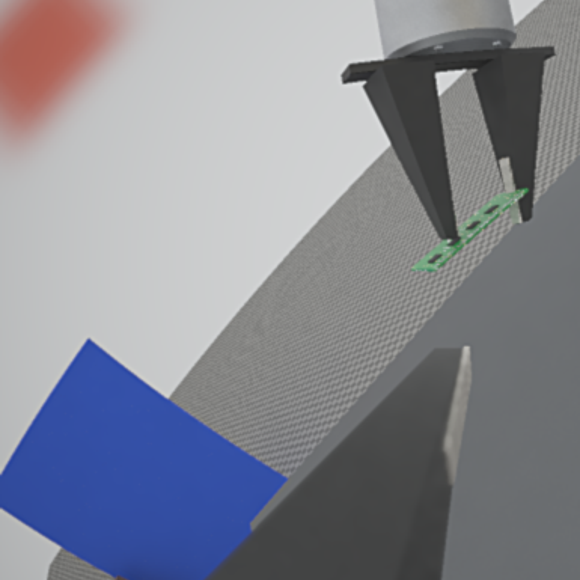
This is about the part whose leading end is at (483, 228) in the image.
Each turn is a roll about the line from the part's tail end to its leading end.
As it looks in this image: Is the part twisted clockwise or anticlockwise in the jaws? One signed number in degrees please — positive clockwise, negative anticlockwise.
-26
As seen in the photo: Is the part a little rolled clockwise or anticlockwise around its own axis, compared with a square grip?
anticlockwise
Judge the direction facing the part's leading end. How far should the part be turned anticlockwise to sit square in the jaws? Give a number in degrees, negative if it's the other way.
-26
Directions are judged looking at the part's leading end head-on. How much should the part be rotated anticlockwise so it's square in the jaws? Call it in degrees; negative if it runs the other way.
-26
